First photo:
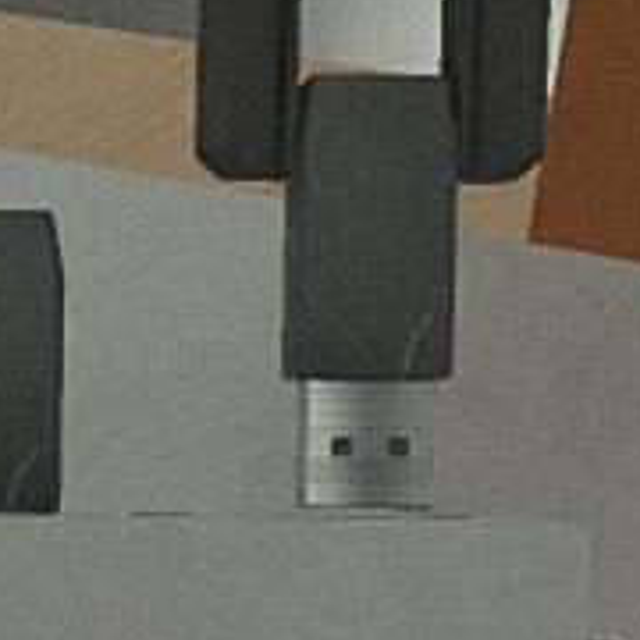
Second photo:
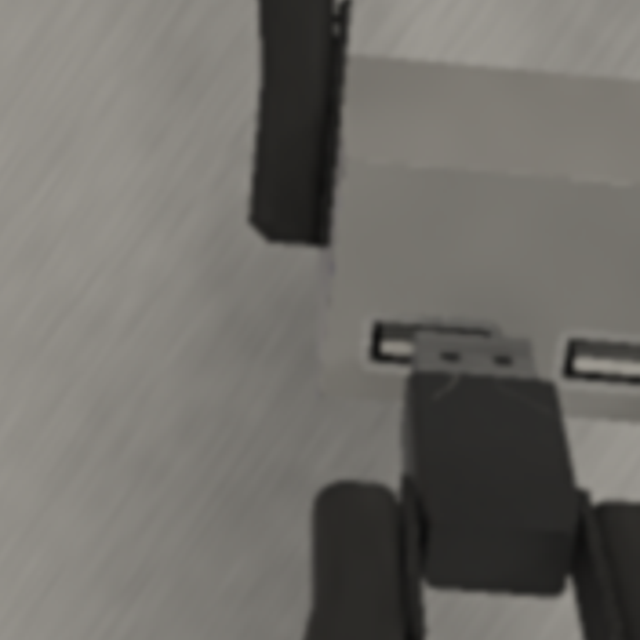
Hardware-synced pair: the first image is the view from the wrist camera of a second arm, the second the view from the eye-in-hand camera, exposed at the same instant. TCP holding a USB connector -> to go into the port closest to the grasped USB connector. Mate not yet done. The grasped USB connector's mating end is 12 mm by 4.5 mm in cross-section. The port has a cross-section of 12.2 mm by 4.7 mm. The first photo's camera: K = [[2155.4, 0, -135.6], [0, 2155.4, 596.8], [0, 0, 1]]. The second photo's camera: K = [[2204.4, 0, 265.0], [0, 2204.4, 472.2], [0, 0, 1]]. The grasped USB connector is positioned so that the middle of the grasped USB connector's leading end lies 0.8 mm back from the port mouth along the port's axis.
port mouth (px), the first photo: (407, 517)
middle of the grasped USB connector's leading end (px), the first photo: (363, 508)
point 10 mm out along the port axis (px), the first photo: (410, 410)
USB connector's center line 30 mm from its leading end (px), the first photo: (369, 186)
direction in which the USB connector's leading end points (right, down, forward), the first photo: [-0.01, 1.00, 0.04]
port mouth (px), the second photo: (429, 346)
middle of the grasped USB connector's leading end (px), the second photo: (470, 353)
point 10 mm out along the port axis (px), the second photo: (434, 389)
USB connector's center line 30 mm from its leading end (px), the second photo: (490, 503)
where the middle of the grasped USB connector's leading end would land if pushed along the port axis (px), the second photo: (469, 349)
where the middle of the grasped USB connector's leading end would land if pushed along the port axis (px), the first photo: (362, 517)
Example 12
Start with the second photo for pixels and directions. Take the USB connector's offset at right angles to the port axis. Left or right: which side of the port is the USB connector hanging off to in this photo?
right
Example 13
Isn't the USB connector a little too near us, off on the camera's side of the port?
No
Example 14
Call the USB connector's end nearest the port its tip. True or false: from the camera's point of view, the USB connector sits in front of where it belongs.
False
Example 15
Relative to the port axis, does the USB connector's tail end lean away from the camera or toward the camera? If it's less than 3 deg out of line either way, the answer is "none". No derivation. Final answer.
none
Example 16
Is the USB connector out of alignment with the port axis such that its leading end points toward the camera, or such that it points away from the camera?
toward
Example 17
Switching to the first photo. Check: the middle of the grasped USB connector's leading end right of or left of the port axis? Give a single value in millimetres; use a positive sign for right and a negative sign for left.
-4.0
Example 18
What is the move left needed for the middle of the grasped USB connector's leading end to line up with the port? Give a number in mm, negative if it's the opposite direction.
-4.0
